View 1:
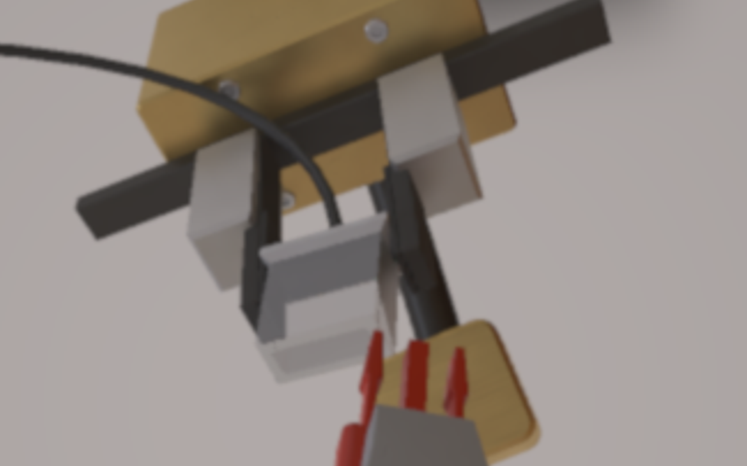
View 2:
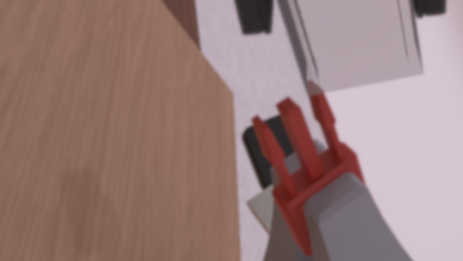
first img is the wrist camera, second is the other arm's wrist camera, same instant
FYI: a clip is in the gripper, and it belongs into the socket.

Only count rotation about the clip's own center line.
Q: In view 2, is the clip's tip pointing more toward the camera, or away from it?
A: toward

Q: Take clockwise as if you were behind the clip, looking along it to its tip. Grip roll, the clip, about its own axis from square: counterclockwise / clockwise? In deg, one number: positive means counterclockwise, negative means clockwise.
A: 0.0
